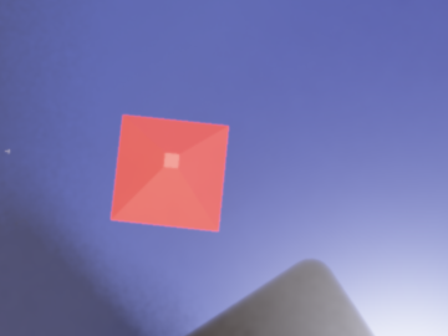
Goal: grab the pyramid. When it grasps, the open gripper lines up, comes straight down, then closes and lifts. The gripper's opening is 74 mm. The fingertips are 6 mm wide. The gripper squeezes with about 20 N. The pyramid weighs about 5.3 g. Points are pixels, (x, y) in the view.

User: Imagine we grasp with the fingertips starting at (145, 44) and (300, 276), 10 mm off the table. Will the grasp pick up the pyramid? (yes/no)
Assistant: no
